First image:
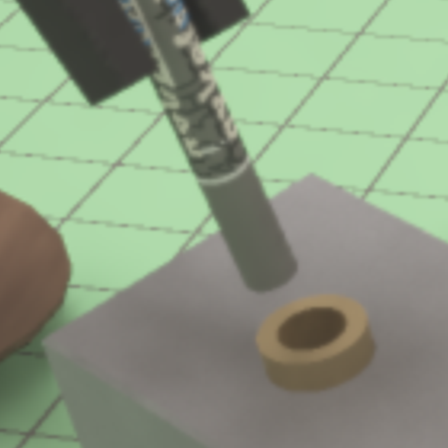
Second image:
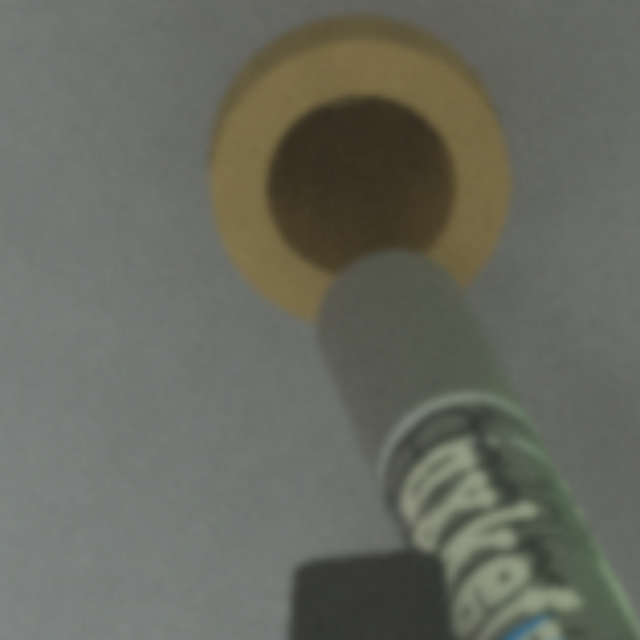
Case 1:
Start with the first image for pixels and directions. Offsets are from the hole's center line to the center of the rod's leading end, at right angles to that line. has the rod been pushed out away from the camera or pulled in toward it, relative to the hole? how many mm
pushed out away from the camera, 3.0 mm

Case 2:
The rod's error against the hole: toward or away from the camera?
Away

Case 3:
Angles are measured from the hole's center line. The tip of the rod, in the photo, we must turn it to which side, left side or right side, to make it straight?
left

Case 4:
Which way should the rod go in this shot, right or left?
It should go right.

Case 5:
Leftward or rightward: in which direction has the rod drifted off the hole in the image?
Leftward

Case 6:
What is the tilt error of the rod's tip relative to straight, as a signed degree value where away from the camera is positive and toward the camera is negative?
+2°

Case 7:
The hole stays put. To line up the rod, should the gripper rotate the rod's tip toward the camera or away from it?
Rotate the tip 2° toward the camera.

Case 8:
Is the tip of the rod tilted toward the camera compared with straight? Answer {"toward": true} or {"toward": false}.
{"toward": false}
